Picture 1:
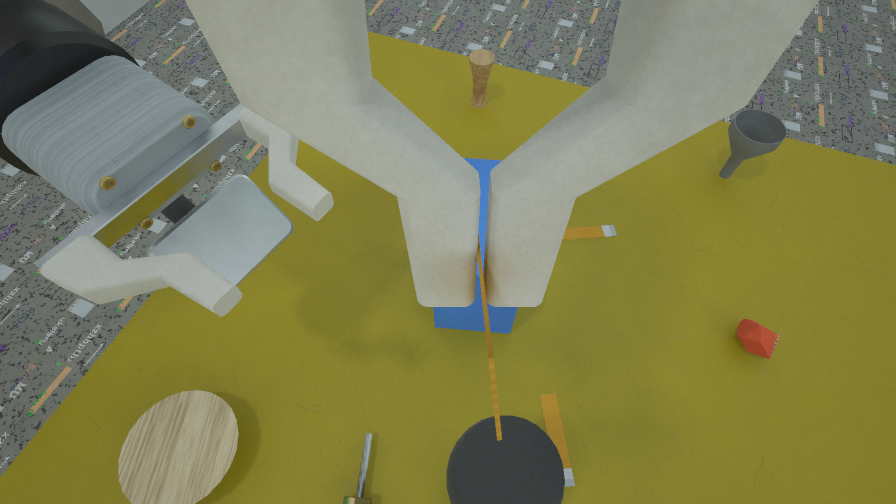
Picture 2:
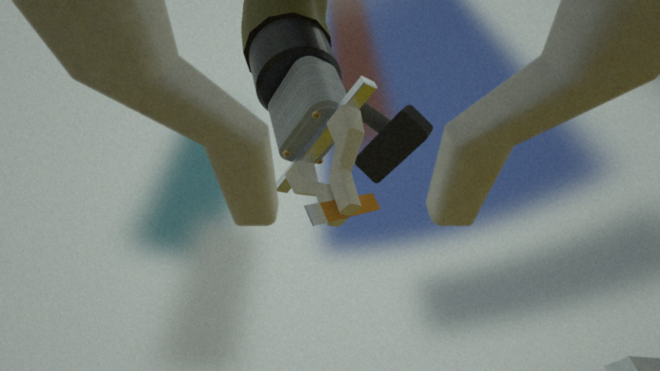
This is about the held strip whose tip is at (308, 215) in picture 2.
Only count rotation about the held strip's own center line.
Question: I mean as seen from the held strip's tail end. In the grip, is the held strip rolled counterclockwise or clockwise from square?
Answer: counterclockwise

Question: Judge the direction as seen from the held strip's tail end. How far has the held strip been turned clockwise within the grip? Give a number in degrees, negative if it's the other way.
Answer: -7
